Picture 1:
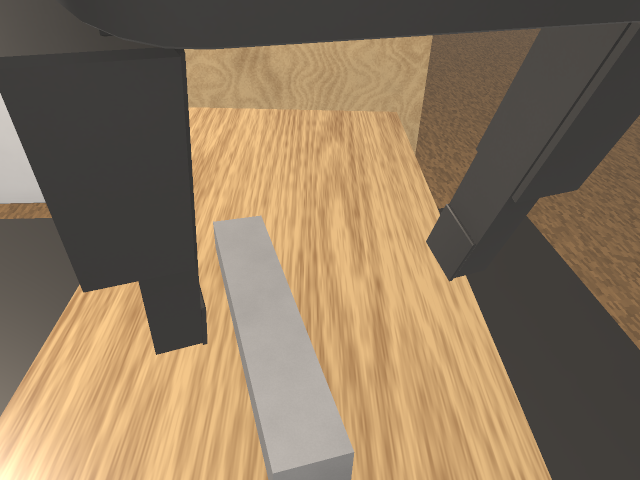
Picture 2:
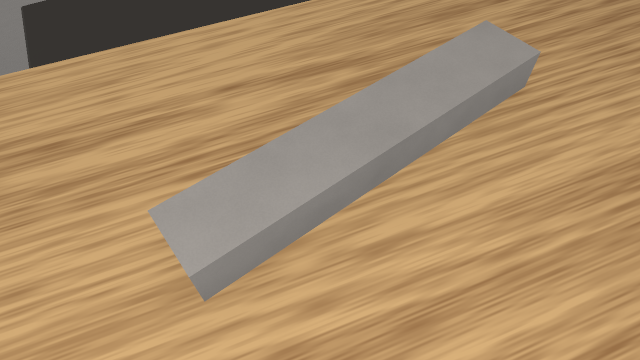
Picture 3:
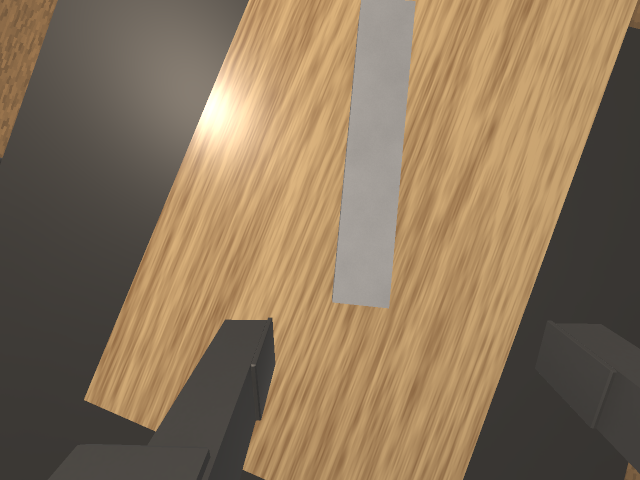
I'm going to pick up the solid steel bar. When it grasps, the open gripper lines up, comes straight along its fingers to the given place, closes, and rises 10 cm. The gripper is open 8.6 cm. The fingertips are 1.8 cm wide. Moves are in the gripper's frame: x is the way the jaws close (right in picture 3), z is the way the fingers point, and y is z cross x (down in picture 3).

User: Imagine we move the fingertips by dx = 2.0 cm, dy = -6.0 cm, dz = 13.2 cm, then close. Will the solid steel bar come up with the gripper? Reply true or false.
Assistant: true

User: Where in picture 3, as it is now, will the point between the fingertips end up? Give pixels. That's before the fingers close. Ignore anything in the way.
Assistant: [393, 150]

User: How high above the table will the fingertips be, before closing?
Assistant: 1.3 cm

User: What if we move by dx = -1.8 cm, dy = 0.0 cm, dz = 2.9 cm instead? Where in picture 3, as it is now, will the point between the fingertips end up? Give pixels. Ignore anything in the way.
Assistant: [345, 299]

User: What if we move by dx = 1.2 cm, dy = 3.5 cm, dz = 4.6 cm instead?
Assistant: [400, 345]

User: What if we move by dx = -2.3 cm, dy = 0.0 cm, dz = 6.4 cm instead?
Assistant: [332, 266]

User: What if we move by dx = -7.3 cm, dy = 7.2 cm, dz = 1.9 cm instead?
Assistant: [227, 444]
